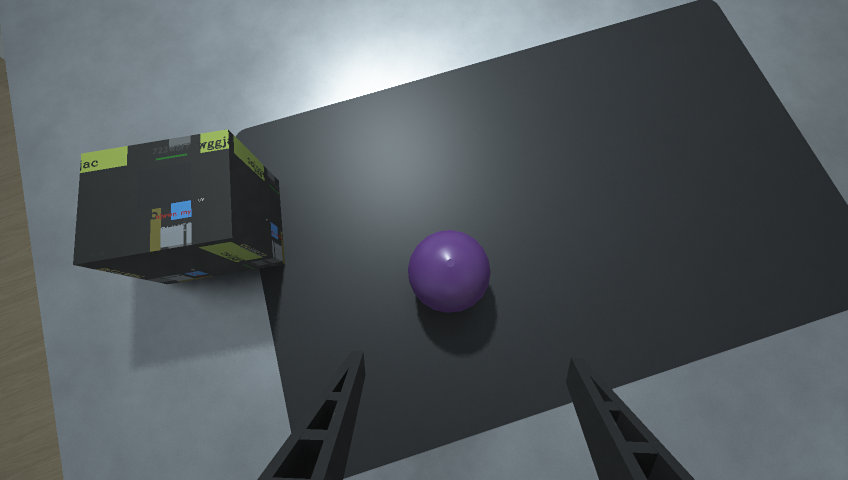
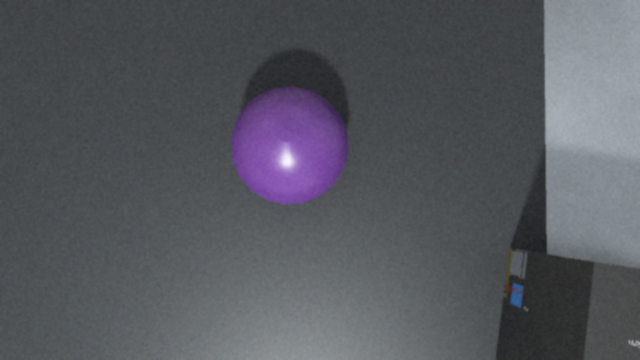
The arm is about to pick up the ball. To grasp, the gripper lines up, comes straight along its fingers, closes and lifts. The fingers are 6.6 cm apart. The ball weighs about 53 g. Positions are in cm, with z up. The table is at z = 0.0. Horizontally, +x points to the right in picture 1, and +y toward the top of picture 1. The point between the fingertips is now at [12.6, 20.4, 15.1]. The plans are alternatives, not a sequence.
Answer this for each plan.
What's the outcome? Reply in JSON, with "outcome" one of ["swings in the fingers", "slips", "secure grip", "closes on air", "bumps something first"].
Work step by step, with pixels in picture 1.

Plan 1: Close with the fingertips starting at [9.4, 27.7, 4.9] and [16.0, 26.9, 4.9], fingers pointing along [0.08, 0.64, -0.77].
Open fingertips: [400, 235] and [504, 246]
Their height above the table: 4.9 cm
Way in: clear.
The fingers overlap it by 1.1 cm from their tips.
They meet a corner or a slope.
That's too steep for friction to hold.
Answer: {"outcome": "slips"}

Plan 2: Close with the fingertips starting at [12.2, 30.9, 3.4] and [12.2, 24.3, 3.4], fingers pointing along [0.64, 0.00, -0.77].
Open fingertips: [443, 197] and [445, 291]
Their height above the table: 3.4 cm
Way in: a finger hits the ball at [425, 290].
Answer: {"outcome": "bumps something first"}

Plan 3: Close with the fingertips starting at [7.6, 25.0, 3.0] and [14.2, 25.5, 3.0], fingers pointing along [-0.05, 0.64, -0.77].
Open fingertips: [376, 281] and [474, 274]
Their height above the table: 3.0 cm
Way in: a finger hits the ball at [478, 288].
Answer: {"outcome": "bumps something first"}

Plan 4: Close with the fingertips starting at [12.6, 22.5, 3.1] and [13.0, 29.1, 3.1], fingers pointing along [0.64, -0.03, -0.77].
Open fingertips: [450, 319] and [454, 222]
Their height above the table: 3.1 cm
Way in: clear.
The fingers overlap it by 2.7 cm from their tips.
Width at the pads: 5.5 cm
Once gripped, the pads press on it head-on.
Weight: about 53 g
Center of mass: [448, 271]
The pads can hold that.
Answer: {"outcome": "secure grip"}

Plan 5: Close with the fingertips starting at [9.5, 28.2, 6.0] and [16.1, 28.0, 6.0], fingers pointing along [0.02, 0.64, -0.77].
Open fingertips: [400, 223] and [508, 225]
Their height above the table: 6.0 cm
Way in: clear.
Between the pads: nothing. They close 0.8 cm to the side of it.
Answer: {"outcome": "closes on air"}
